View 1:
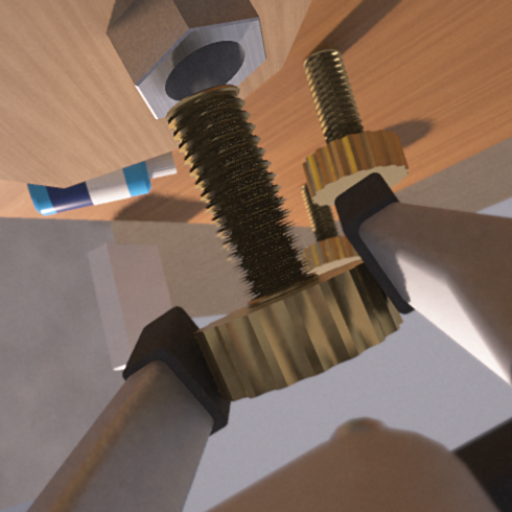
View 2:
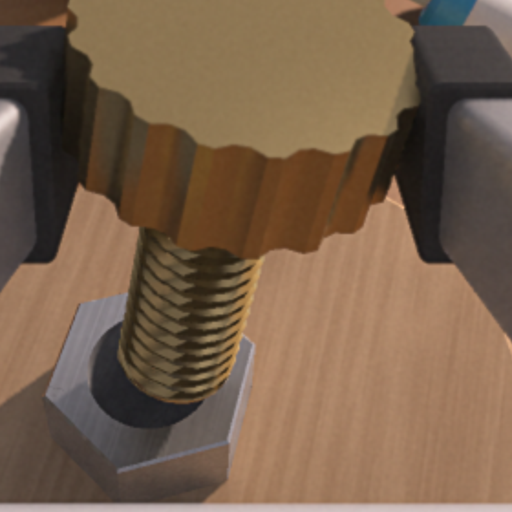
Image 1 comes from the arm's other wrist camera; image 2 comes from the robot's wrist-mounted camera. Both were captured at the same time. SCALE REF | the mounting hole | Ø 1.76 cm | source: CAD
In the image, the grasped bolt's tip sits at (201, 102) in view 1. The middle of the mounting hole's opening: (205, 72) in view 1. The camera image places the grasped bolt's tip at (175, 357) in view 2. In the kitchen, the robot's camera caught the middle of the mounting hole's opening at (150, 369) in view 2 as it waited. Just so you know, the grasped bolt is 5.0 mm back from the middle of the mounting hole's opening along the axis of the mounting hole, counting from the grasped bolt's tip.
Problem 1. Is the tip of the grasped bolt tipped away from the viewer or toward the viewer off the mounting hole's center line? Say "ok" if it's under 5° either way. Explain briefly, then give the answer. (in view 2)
Tip at (175, 357)
50 mm back along its center line: (242, 67)
If it were straight, that would be at (171, 118)
The difference has a component of 56.5 px away from the viewer
At about 7.16 px/mm, that's 56.5 / 7.16 = 7.9 mm
Its back end leans asin(7.9 / 50) = 9° that way, so its tip points toward the viewer
=> Toward

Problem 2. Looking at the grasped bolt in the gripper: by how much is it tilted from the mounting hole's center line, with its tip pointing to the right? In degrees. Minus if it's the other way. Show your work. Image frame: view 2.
Tip at (175, 357)
50 mm back along its center line: (242, 67)
If it were straight, that would be at (171, 118)
The difference has a component of 75.8 px to the right
At about 9.52 px/mm, that's 75.8 / 9.52 = 8.0 mm
Its back end leans asin(8.0 / 50) = 9° that way, so its tip points to the left
=> -9

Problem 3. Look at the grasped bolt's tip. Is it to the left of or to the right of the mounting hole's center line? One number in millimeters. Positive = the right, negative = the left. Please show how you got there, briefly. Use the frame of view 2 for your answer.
Tip at (175, 357), mounting hole at (150, 369)
Gap along the axis ≈ 5.0 mm
Pushed straight in, it lands at (176, 374)
Its miss has a component of 25.1 px to the right
Scale that way ≈ 7.25 px/mm
Offset = 25.1 / 7.25 = 3.5 mm
=> 3.5

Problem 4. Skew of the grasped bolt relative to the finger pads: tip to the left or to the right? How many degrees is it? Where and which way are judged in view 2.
Left, 10°
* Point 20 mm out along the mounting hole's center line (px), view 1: (254, 156)
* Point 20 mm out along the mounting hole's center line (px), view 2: (146, 292)
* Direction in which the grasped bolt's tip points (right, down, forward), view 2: [-0.18, 0.77, 0.61]
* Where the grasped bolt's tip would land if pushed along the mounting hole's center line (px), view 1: (189, 81)
